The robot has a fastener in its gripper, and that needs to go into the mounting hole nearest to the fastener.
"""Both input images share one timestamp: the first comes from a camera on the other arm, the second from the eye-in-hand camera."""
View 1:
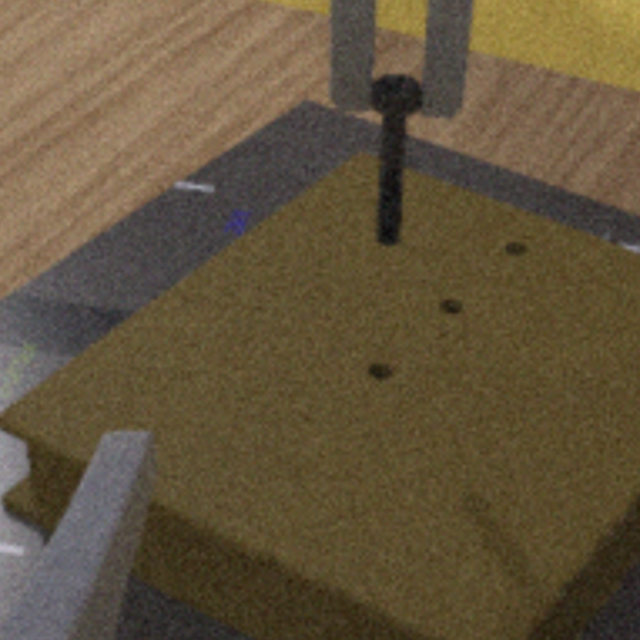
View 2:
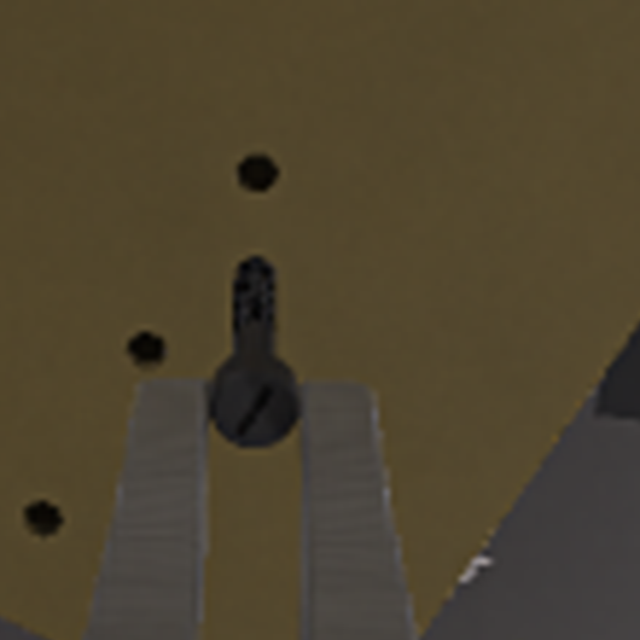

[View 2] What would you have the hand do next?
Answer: It's lined up and straight, so push it straight in.
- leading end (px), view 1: (387,240)
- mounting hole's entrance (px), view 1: (380,370)
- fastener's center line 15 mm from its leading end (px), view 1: (394,129)
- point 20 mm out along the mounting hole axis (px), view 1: (388,235)
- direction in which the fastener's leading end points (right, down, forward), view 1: [-0.06, 0.84, 0.54]
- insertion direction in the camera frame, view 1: [-0.07, 0.84, 0.54]
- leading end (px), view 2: (255,274)
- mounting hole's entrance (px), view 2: (257,173)
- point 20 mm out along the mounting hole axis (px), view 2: (255,278)
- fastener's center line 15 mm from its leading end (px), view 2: (254,369)
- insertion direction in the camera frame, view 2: [0.00, -0.36, 0.93]
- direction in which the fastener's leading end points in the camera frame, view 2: [0.00, -0.36, 0.93]
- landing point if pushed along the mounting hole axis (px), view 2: (256,173)
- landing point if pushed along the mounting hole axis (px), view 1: (380,370)
